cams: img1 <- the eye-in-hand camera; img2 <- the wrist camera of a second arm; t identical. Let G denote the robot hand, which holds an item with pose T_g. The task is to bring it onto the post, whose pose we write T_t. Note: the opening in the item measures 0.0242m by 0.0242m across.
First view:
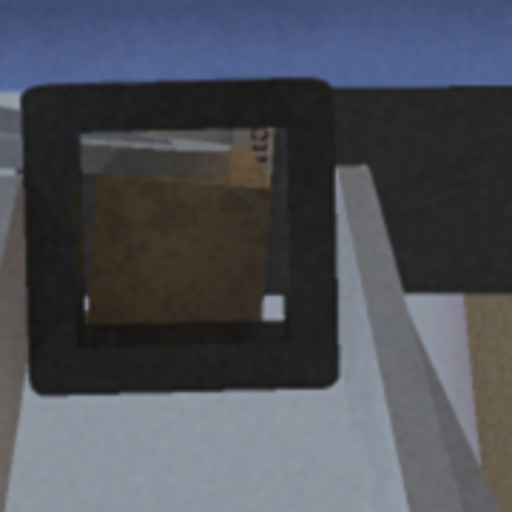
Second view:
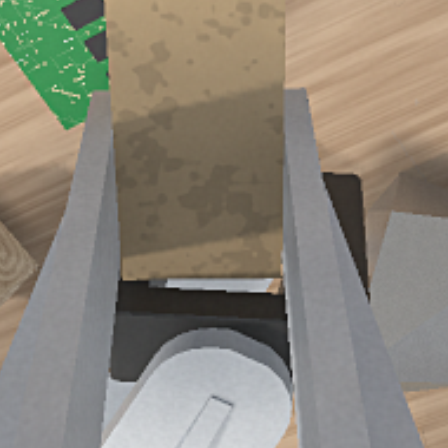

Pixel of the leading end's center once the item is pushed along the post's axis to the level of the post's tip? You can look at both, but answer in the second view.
(243, 229)
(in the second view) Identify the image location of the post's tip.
(202, 230)
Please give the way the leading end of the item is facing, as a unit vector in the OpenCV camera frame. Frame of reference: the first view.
[-0.01, -0.03, 1.00]
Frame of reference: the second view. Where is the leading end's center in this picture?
(243, 235)
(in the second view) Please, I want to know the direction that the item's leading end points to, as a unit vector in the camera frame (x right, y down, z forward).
[-0.02, -0.91, -0.41]
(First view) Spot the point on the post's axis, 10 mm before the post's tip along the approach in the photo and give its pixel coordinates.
(176, 285)
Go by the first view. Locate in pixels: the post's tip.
(178, 270)
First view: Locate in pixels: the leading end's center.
(182, 223)
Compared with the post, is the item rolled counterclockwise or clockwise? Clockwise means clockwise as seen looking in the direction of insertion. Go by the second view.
Counterclockwise
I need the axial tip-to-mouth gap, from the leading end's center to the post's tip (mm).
1 mm
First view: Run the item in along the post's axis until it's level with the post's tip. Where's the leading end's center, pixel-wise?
(182, 222)
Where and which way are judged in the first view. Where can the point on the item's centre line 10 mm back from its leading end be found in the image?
(181, 235)
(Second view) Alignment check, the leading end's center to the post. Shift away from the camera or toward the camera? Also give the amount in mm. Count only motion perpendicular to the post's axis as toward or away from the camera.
0 mm
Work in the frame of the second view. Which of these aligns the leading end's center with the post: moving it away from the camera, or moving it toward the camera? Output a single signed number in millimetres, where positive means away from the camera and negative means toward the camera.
0
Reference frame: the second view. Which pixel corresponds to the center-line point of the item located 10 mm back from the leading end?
(244, 290)
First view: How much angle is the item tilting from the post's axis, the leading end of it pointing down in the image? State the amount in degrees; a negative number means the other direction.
0
